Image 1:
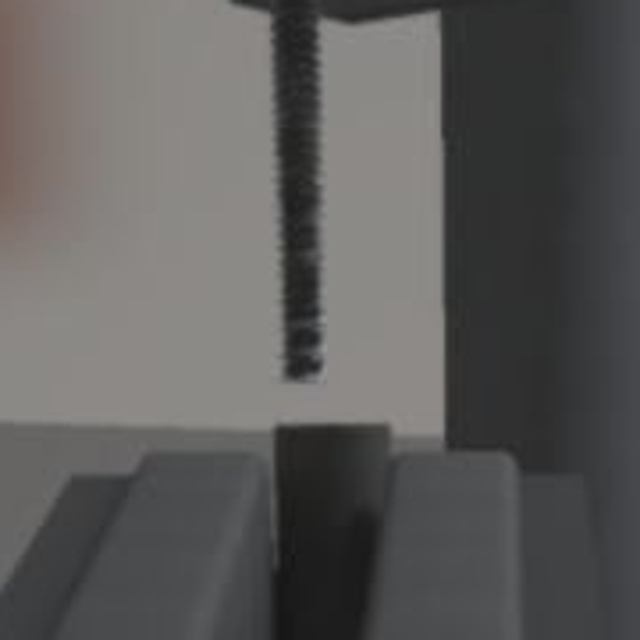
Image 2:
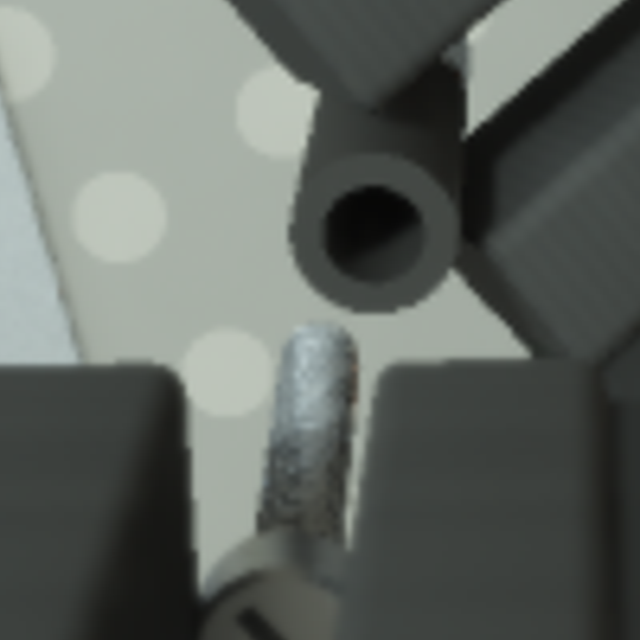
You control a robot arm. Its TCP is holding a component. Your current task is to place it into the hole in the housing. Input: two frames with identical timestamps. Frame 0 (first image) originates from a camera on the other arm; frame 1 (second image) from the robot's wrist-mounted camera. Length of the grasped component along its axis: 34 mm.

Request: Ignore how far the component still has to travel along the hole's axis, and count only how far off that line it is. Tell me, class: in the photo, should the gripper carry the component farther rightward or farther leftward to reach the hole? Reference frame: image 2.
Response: It should carry it farther rightward.

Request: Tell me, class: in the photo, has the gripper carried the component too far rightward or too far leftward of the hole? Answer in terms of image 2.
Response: It has carried it too far leftward.

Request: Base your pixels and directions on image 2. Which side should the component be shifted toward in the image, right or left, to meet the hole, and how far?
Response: Right, 1.7 mm

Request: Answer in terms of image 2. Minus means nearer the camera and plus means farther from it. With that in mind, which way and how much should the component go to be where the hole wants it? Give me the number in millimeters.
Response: -5.8 mm

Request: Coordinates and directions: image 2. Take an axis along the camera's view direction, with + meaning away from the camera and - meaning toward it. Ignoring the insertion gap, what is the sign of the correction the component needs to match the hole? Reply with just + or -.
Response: -

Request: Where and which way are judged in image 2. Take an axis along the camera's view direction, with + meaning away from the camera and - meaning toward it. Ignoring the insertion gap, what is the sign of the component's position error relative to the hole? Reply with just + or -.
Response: +
